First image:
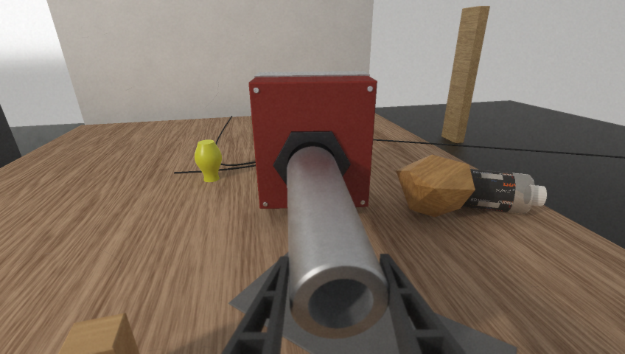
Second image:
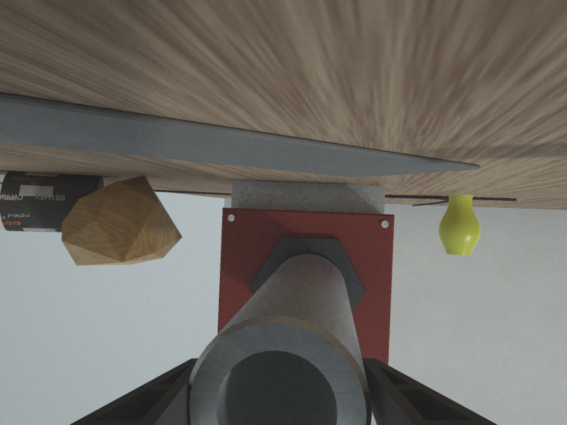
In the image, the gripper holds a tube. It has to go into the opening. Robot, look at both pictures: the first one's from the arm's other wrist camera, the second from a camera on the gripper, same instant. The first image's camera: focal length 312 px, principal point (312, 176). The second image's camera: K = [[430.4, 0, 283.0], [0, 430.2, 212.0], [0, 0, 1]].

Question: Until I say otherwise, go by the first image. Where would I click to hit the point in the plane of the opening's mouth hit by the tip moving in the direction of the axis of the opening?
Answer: (311, 165)
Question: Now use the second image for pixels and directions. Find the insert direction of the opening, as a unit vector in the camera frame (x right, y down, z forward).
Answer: [0.04, 0.00, 1.00]
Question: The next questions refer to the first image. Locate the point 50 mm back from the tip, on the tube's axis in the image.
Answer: (318, 200)
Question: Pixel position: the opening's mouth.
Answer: (311, 165)
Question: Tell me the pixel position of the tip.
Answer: (312, 170)
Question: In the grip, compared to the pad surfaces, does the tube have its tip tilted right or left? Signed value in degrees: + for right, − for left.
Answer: -6.1
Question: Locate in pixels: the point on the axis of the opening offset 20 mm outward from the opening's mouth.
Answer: (312, 174)
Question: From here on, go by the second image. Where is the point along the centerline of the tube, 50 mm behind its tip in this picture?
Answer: (302, 314)
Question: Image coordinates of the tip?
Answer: (308, 291)
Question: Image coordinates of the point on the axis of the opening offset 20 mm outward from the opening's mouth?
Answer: (308, 294)
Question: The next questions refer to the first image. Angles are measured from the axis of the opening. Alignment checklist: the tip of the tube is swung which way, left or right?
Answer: left
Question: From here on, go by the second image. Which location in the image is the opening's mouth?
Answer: (307, 287)
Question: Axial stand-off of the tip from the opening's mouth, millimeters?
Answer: 11.3 mm
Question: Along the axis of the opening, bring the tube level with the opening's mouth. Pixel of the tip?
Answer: (307, 287)
